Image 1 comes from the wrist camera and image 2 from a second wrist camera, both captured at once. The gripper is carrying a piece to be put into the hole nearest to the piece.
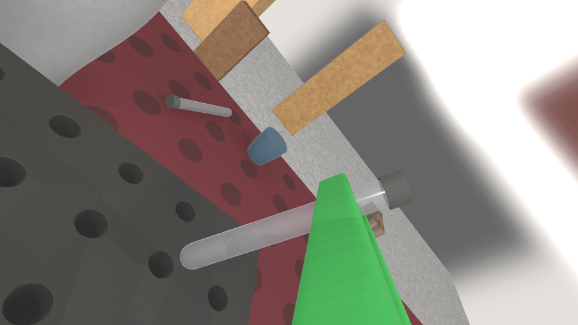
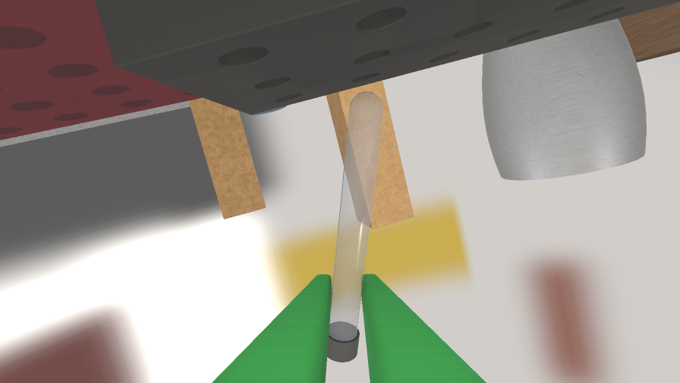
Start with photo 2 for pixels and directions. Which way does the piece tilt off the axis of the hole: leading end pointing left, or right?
right
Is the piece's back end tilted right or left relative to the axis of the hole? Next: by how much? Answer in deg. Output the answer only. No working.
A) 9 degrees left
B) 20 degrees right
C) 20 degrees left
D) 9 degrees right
C
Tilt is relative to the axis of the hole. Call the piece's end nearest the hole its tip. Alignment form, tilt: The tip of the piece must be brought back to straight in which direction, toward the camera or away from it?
The tip must be brought back 4° away from the camera.
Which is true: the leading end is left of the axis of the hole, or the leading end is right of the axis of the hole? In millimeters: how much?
left, 3.3 mm
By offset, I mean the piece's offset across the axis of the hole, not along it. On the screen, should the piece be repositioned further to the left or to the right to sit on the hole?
It should be repositioned further to the right.
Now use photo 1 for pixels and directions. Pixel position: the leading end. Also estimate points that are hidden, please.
(182, 259)
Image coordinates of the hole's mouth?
(161, 264)
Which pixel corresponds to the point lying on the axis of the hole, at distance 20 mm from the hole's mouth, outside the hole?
(192, 243)
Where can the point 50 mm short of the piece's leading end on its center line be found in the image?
(300, 220)
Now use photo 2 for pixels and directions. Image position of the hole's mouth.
(371, 57)
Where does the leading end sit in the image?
(368, 91)
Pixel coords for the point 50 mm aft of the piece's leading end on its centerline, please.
(351, 248)
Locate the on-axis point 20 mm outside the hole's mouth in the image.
(387, 124)
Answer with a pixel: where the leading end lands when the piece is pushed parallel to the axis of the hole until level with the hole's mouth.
(360, 60)
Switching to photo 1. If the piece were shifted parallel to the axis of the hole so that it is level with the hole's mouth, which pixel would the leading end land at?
(168, 268)
